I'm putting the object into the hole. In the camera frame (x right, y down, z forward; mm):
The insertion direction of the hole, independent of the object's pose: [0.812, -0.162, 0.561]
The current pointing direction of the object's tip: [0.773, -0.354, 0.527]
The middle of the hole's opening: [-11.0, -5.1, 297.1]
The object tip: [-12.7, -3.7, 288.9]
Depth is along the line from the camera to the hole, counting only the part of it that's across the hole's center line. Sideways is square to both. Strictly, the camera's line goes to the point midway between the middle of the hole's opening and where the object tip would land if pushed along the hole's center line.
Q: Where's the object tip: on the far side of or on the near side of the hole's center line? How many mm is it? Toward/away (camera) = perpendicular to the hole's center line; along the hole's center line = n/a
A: 5.7 mm to the near side
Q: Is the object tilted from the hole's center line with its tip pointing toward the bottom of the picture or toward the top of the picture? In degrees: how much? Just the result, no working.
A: 11° up
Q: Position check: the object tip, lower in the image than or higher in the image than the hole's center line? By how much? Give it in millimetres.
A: 0.9 mm lower
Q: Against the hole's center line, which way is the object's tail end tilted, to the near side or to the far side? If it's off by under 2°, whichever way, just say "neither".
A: neither
